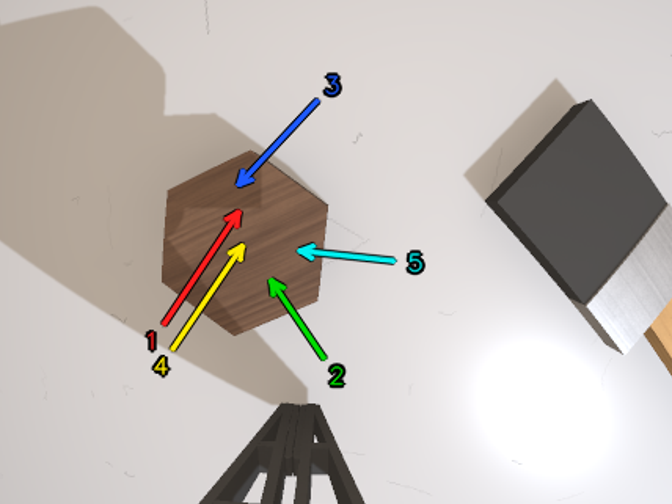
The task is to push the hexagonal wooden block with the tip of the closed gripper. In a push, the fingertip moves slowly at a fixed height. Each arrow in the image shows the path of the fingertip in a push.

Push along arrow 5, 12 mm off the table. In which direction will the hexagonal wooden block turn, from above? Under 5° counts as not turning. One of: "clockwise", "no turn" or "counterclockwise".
no turn
